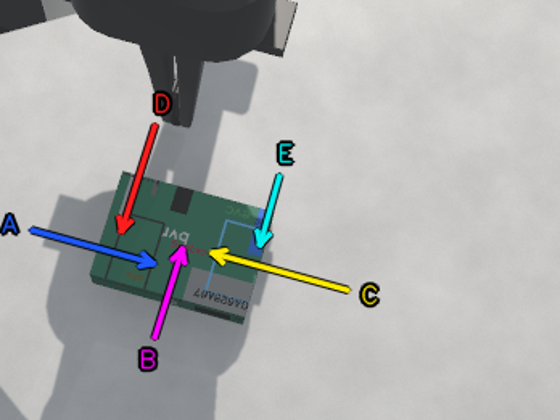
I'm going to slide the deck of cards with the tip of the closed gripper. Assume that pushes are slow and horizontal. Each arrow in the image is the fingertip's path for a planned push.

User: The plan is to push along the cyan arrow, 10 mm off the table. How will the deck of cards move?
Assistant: It slides, and turns clockwise by about 20° (seen from above).
